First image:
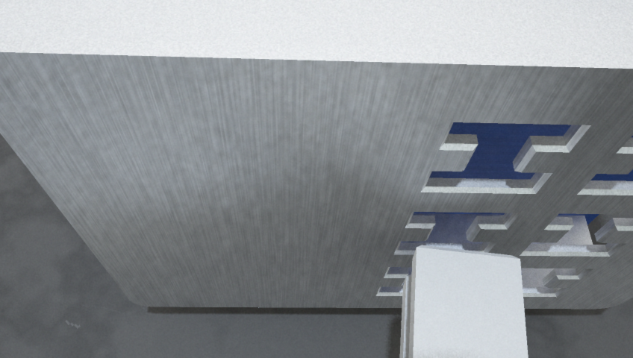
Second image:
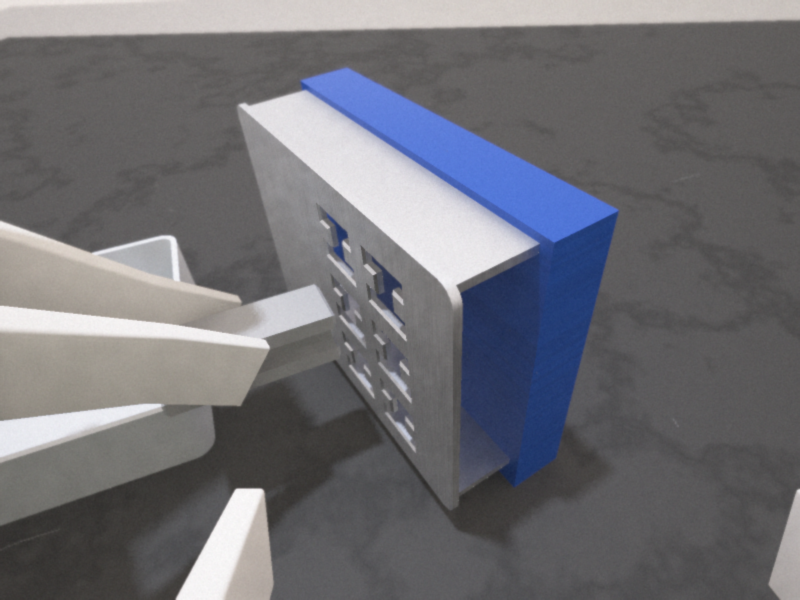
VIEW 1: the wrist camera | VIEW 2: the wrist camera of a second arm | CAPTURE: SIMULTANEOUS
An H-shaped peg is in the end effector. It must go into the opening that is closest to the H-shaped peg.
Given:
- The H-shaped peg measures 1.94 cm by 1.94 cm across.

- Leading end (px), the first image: [456, 268]
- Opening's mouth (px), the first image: [452, 235]
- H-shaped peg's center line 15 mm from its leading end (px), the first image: [457, 340]
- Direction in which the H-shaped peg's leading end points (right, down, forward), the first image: [0.13, -0.83, 0.54]
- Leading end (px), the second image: [329, 320]
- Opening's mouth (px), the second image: [348, 311]
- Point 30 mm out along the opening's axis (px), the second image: [269, 348]
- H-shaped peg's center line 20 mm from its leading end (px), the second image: [274, 338]
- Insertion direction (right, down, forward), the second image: [0.84, -0.40, 0.36]
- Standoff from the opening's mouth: 7.4 mm
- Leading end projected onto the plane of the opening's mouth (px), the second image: [348, 311]
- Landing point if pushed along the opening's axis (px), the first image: [452, 235]
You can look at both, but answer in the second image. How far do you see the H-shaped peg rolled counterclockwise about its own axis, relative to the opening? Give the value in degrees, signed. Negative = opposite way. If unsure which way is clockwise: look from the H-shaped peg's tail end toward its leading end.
2.8
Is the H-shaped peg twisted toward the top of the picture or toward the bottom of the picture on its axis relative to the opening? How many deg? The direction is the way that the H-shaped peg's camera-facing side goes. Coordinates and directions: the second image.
Up, 2.8 degrees
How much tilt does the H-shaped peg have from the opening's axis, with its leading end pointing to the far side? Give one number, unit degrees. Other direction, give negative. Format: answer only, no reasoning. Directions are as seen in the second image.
-4.0
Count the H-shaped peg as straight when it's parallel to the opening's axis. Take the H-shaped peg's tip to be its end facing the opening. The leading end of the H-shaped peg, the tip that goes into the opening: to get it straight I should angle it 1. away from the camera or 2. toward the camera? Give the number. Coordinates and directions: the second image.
1
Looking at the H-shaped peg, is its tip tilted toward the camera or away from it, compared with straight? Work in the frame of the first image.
away
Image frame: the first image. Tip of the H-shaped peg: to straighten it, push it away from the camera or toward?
Toward
